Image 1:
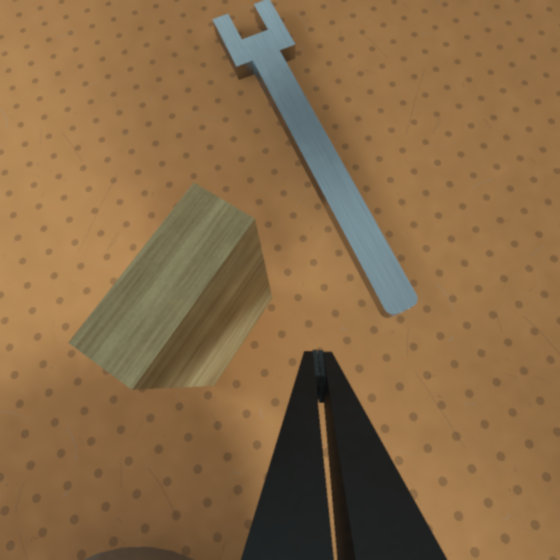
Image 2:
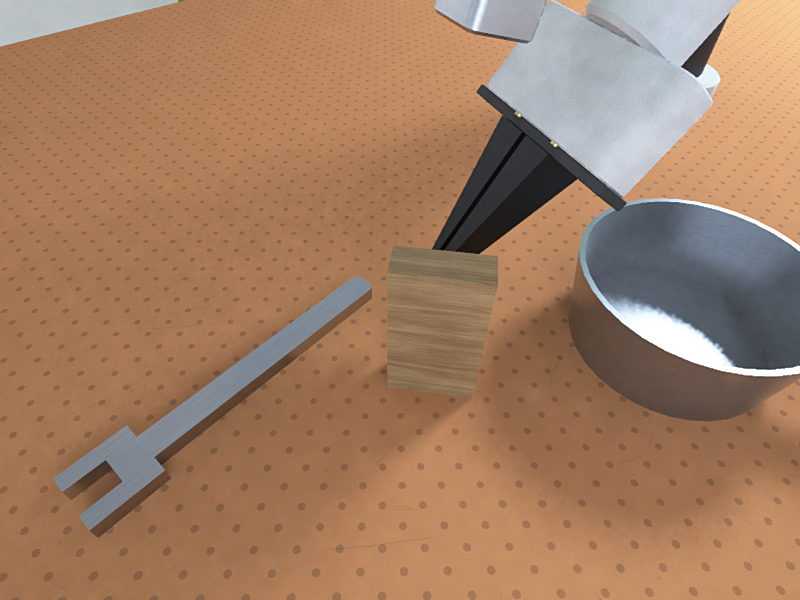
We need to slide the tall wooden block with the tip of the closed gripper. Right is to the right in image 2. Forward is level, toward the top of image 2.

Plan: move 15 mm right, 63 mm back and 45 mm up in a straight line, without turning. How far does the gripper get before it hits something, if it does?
About 39 mm
